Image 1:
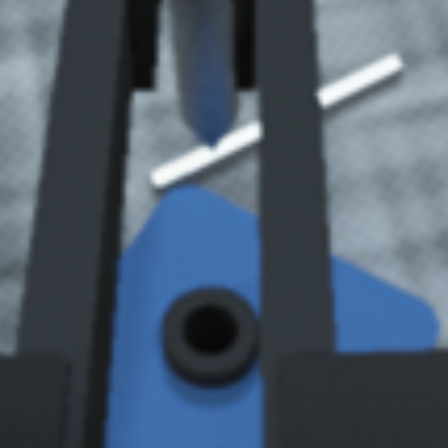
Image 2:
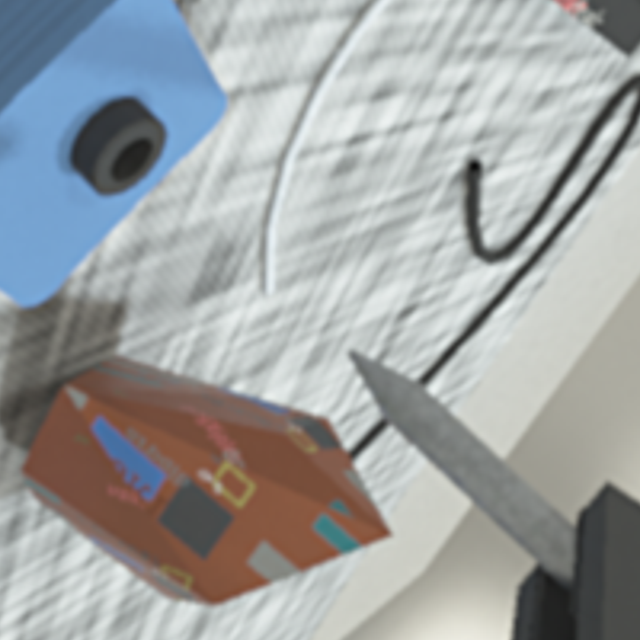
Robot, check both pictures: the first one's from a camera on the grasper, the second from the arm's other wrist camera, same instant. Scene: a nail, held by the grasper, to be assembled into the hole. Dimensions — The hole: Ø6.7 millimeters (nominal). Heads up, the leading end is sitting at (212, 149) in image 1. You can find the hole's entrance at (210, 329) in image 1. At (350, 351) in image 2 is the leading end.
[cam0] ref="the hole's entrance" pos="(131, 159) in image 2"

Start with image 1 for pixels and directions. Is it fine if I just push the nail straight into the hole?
Not yet. Move the nail 2 mm to the left and 6 mm toward the viewer. Then push it straight in.
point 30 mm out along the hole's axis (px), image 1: (199, 229)
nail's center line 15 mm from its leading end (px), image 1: (207, 77)
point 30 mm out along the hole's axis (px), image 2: (294, 319)
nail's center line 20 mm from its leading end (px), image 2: (474, 468)
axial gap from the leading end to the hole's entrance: 35 mm
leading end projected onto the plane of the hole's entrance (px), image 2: (160, 168)
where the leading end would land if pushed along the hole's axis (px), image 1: (222, 279)
